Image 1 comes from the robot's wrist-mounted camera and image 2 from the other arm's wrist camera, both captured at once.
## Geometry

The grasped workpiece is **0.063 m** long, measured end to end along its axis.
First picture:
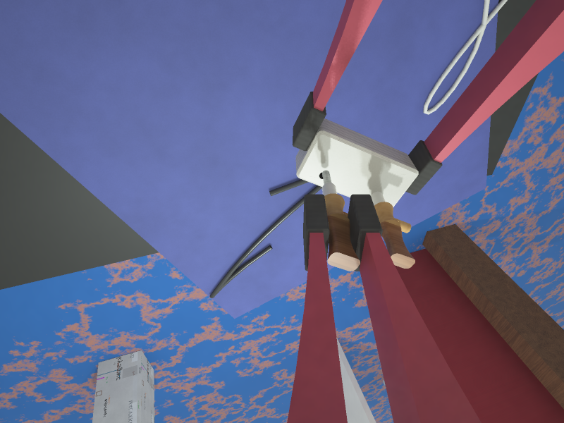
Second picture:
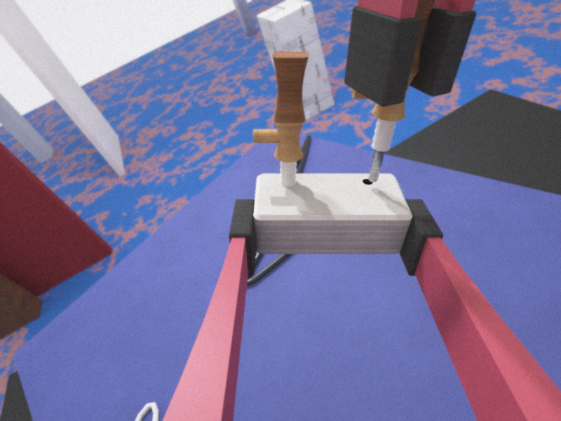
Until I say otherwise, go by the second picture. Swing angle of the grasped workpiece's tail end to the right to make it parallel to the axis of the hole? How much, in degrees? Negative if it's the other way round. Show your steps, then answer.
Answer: Tip at [373, 179]
20 mm back along its center line: [383, 133]
If it were straight, that would be at [383, 132]
The difference has a component of 0.6 px to the right
At about 2.99 px/mm, that's 0.6 / 2.99 = 0.2 mm
Its tail end leans asin(0.2 / 20) = 1° that way, so its tip points to the left
=> -1

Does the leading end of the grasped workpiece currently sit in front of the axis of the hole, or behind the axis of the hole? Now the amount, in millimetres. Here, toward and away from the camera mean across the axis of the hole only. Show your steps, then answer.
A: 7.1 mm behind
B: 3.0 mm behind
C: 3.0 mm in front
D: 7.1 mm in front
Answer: The second picture: tip at [373, 179], hole at [367, 181]
The first picture: tip at [325, 173], hole at [323, 175]
Let g be the gap along the axis, d the offset away from the second picture's camera, and s the offset to the right in the second picture
s ≈ 1.8 mm
In the second picture it looks 1.2 mm out along the axis: 0.82 g + 0.57 d = 1.2
In the first picture it looks 1.4 mm across the axis (right is positive): -0.81 d - 0.59 s = 1.4
Solving: g = 3.6 mm, d = -3.0 mm
=> C

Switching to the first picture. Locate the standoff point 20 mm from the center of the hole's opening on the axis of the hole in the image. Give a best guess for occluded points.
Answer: [326, 197]

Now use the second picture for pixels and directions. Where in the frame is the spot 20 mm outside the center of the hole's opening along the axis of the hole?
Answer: [377, 136]

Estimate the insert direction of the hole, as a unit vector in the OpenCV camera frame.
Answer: [0.00, 0.75, 0.66]

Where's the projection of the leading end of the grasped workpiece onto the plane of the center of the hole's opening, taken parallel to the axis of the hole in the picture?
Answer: [371, 187]

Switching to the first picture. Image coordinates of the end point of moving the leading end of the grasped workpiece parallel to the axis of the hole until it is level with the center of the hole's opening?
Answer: [325, 169]
